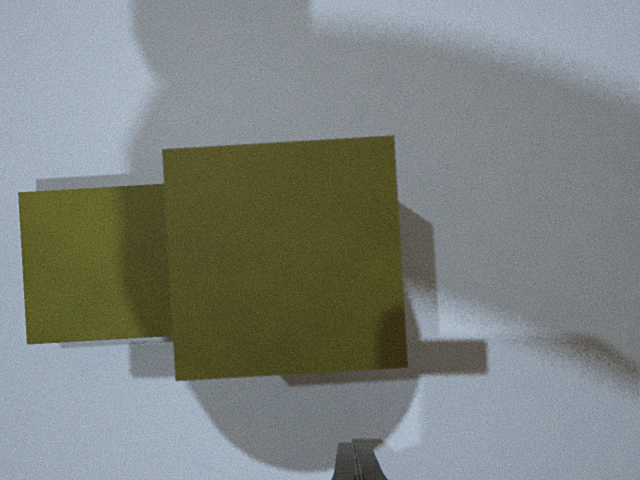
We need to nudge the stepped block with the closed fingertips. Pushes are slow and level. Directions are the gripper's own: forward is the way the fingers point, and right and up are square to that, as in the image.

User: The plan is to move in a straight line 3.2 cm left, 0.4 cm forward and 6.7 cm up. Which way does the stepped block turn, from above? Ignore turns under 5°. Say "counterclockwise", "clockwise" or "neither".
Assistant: neither
